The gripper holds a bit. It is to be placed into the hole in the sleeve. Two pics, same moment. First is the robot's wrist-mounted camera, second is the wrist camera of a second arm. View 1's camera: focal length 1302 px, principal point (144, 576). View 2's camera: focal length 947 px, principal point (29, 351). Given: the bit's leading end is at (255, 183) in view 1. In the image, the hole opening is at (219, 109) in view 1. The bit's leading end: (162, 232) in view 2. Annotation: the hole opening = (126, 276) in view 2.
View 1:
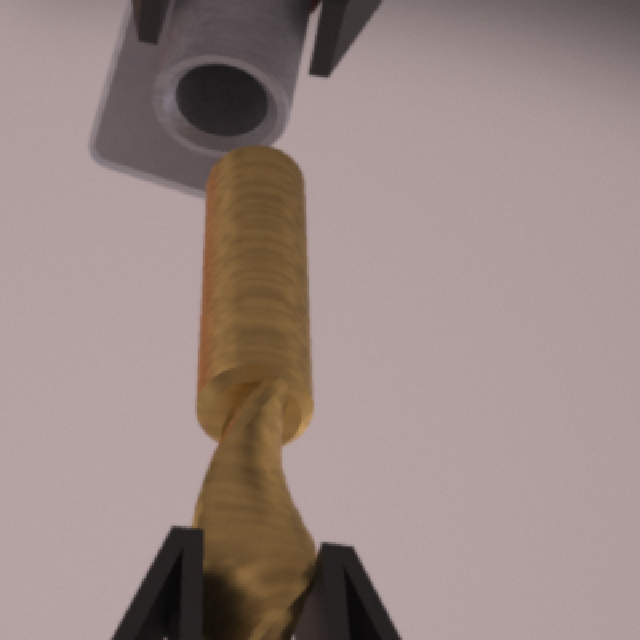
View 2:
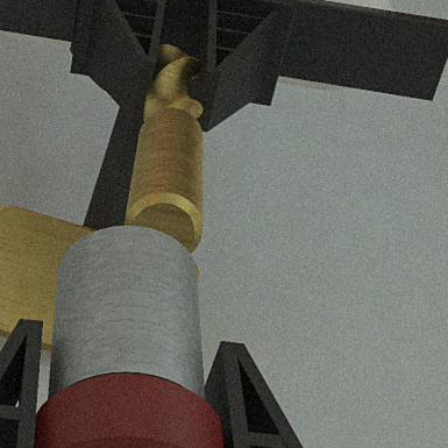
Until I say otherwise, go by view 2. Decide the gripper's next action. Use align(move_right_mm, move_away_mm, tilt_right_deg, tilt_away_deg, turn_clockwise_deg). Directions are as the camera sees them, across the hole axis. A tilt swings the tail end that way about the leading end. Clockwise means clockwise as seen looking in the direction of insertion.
align(-4.9, -7.4, -3, -17, 0)
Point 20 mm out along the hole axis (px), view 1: (190, 234)
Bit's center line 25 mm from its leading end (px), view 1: (254, 322)
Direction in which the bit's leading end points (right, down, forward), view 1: [0.06, -0.76, 0.65]
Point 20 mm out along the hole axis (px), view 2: (126, 175)
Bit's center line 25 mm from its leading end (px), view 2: (168, 166)
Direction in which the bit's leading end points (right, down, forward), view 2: [-0.15, 0.53, -0.83]
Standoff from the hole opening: 16.3 mm
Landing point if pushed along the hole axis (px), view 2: (165, 316)
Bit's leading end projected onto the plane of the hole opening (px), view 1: (277, 79)
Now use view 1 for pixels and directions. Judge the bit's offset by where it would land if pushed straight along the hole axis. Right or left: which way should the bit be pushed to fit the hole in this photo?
It should be pushed to the left.
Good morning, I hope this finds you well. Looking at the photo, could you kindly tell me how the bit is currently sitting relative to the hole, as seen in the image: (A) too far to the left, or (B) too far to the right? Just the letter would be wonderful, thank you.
B
